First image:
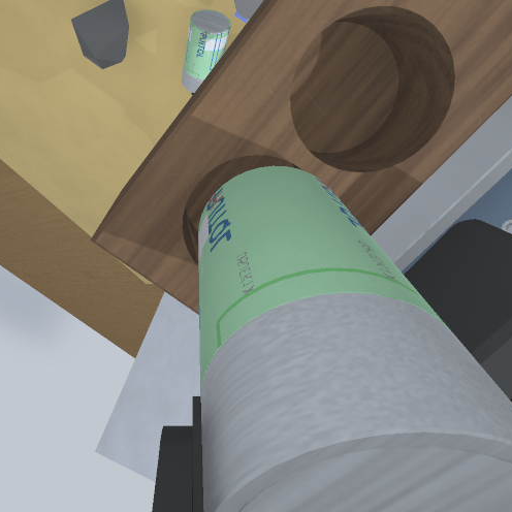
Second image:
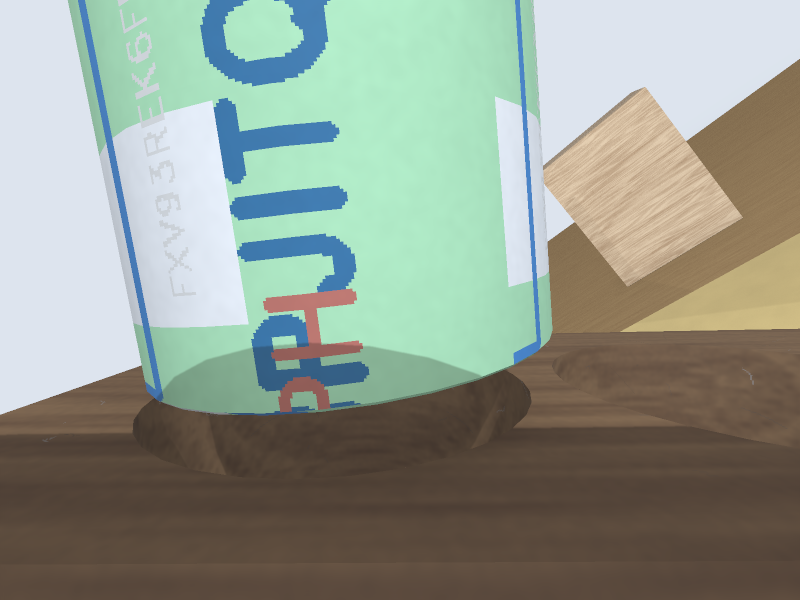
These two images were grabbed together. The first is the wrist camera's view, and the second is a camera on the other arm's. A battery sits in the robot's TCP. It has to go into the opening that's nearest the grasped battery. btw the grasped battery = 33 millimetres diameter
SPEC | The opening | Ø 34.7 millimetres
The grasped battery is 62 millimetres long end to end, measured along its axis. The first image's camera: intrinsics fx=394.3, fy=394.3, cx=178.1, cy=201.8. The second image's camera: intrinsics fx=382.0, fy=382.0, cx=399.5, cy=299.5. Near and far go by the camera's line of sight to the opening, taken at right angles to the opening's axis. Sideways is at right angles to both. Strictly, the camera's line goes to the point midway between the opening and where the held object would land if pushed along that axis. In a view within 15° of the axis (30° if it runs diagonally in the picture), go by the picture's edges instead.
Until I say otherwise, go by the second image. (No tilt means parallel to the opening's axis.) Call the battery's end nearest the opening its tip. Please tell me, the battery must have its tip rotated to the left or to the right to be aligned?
To the left.
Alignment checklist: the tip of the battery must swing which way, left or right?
left
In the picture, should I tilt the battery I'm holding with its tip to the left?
Yes
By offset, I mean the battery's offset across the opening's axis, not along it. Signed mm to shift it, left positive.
1.4 mm
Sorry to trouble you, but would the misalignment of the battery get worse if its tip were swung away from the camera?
Yes
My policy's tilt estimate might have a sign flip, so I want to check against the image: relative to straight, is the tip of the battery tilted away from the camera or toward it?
The tip is tilted away from the camera.
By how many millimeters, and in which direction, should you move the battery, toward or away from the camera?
2.6 mm away from the camera
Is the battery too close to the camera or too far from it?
Too close
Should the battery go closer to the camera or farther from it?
Farther
